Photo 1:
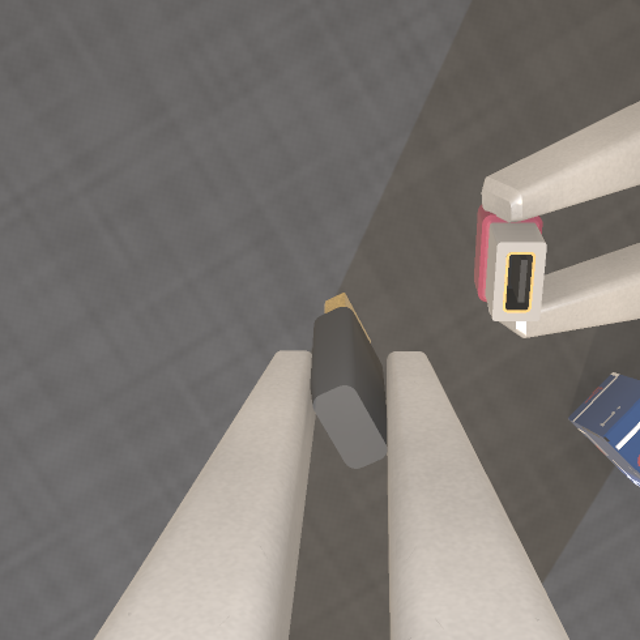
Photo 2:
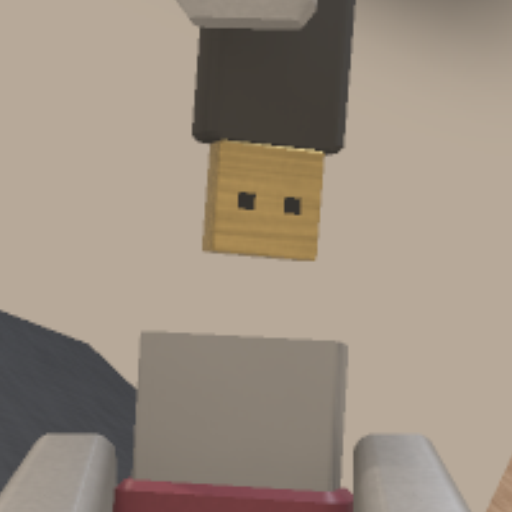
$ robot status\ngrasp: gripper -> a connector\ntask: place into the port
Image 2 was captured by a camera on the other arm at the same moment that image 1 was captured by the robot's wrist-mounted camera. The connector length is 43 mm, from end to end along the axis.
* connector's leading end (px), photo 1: (348, 321)
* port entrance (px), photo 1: (518, 282)
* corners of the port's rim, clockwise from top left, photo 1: (509, 254), (533, 254), (528, 310), (505, 309)
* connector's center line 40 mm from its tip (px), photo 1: (350, 418)
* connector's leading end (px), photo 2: (259, 256)
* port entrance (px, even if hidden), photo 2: (246, 338)
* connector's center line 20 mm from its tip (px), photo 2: (273, 73)
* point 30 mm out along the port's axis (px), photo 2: (266, 4)
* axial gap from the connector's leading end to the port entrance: 10.4 mm
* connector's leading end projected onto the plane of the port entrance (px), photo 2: (253, 350)
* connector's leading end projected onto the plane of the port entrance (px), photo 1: (349, 300)
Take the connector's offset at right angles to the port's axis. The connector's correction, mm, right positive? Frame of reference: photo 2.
-0.7 mm
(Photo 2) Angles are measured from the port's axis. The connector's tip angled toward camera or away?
away
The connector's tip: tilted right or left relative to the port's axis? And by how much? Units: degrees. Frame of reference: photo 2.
left, 1°
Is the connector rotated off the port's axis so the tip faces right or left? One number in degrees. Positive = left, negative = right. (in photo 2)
1
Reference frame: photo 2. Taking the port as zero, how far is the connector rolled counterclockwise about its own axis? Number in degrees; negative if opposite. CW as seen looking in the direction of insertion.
26
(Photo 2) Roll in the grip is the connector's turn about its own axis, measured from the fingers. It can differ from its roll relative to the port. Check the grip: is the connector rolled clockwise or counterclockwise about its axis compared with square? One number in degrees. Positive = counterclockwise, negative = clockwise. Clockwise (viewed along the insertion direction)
26
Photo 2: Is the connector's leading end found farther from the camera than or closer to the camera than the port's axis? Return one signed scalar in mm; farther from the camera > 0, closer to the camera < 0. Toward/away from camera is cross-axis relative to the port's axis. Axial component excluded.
35.7
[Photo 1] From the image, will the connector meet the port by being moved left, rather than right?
No
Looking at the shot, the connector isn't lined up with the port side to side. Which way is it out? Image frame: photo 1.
Left
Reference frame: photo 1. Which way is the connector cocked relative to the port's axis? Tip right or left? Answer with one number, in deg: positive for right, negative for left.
-2
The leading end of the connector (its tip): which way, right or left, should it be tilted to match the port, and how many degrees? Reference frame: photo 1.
Right, 2°
